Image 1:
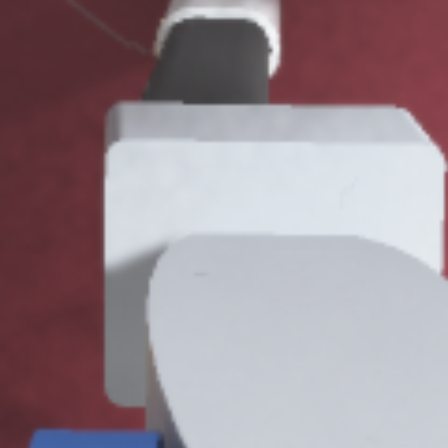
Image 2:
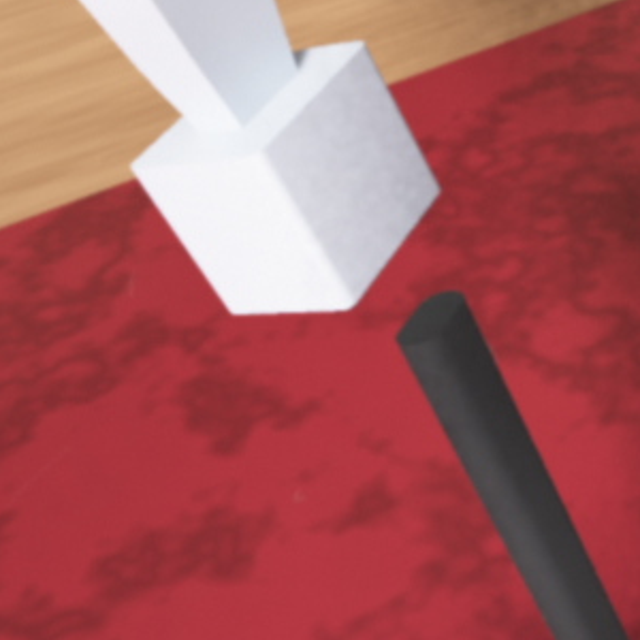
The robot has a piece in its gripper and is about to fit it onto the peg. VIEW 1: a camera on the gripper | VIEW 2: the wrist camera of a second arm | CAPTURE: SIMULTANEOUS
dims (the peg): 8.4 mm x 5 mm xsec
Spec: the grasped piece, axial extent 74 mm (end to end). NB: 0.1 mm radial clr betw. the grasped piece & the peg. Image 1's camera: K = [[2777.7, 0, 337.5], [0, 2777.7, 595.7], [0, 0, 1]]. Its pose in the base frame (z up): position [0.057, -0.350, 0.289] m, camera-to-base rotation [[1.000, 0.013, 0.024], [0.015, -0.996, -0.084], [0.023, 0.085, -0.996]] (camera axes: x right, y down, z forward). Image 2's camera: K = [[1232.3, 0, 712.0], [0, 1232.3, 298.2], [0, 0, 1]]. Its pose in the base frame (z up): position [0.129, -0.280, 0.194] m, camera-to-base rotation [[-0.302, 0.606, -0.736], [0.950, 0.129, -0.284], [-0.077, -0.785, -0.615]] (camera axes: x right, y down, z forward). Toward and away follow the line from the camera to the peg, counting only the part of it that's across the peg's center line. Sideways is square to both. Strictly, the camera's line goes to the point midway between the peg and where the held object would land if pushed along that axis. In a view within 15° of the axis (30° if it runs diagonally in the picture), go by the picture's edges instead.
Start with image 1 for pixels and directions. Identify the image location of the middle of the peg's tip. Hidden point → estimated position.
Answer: (194, 157)
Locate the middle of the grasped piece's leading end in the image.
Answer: (258, 226)
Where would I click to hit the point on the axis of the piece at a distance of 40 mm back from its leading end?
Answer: (308, 384)
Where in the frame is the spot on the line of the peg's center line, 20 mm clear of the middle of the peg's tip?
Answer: (182, 210)
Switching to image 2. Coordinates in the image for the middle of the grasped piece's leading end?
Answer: (339, 250)
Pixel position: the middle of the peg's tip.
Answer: (429, 317)
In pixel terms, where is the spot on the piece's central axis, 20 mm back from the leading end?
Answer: (220, 52)
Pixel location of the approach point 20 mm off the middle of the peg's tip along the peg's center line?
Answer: (336, 133)
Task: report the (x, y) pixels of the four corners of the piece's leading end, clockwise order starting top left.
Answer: (328, 198), (445, 188), (352, 312), (228, 316)
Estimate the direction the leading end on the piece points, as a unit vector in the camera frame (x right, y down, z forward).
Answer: [0.29, 0.76, 0.59]
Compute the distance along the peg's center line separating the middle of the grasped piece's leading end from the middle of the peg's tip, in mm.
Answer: 10.6 mm
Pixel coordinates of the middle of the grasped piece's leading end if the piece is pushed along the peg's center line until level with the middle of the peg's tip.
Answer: (389, 344)
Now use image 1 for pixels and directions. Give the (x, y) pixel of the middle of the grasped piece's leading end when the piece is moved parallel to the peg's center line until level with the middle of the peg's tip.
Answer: (259, 197)
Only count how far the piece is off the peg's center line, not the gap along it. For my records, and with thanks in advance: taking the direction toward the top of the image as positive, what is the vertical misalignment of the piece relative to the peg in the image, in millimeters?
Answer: -2.4 mm
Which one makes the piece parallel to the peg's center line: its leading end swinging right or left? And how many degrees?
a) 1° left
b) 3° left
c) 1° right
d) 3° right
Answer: d
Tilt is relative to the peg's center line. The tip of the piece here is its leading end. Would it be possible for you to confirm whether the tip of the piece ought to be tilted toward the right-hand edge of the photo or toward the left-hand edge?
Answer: It ought to be tilted toward the right-hand edge.
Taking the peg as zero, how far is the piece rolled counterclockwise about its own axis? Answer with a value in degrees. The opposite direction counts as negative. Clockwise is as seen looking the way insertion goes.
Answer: 0
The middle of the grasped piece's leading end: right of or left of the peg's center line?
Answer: right
